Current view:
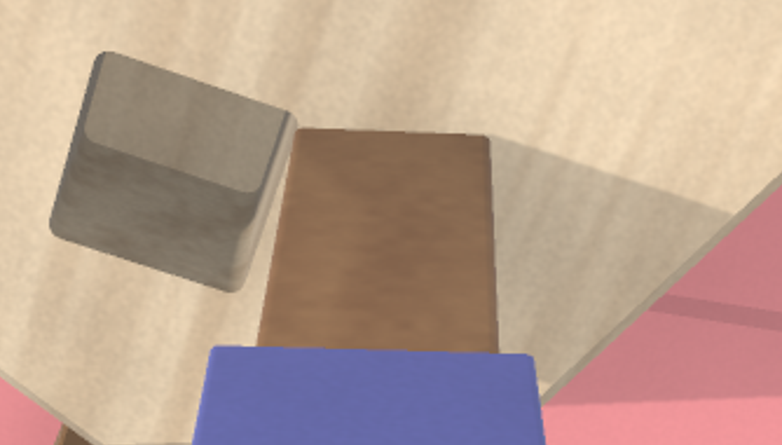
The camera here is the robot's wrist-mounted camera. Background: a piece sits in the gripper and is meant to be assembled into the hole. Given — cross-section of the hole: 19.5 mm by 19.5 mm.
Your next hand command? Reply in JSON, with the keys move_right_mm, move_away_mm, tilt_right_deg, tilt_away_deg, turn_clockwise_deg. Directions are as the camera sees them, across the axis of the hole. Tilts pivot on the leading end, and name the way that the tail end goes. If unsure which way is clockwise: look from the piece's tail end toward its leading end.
{"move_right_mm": -20.9, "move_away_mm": -1.1, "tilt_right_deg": 1, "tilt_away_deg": 0, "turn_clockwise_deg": 18}
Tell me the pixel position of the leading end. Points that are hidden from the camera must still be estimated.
(389, 220)
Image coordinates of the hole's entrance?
(171, 176)
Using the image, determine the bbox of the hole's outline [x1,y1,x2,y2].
[45, 46, 302, 296]
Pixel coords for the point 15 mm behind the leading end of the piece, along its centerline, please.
(385, 289)
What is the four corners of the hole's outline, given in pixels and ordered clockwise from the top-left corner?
(98, 46), (302, 116), (240, 296), (45, 234)
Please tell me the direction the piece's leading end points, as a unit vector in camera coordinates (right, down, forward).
[0.02, -0.54, 0.84]
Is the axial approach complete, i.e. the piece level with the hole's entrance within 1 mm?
yes
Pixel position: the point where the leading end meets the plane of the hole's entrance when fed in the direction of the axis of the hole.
(389, 219)
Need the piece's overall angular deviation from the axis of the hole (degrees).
1
